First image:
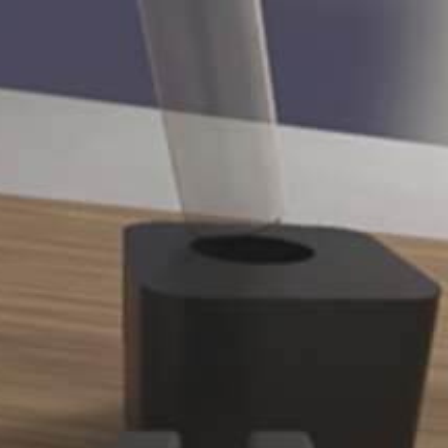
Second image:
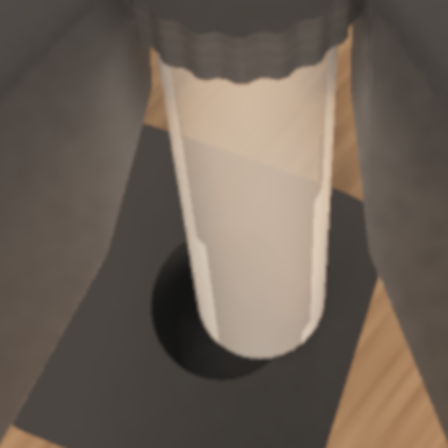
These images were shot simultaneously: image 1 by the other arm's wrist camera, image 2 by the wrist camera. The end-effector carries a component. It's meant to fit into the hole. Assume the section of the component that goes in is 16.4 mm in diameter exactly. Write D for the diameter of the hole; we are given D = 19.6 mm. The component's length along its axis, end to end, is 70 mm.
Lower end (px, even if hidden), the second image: (261, 297)
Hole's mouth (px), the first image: (252, 248)
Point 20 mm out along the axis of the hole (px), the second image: (210, 275)
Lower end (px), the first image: (236, 222)

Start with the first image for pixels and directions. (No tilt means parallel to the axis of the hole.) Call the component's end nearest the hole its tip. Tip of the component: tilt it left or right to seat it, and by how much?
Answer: Left by 13°

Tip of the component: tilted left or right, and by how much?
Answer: Right by 13°
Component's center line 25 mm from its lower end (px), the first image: (206, 48)
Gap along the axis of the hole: 3 mm

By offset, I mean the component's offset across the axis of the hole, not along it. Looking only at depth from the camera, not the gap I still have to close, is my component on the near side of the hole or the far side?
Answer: It's on the far side.

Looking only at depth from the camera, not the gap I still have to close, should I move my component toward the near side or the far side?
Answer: Toward the near side.

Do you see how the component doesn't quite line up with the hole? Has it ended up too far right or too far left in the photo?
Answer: It's ended up too far left.
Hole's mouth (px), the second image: (223, 301)
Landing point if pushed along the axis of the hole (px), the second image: (262, 301)
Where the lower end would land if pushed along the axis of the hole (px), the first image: (235, 241)

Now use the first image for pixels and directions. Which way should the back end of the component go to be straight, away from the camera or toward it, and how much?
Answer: Away from the camera, 7 degrees.

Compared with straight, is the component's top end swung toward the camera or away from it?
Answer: The top end is swung toward the camera.
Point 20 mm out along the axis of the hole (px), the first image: (261, 108)

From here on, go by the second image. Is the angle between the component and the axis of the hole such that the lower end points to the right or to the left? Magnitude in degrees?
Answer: Left, 1°

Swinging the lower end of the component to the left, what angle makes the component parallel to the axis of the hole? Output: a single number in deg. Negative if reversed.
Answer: -1
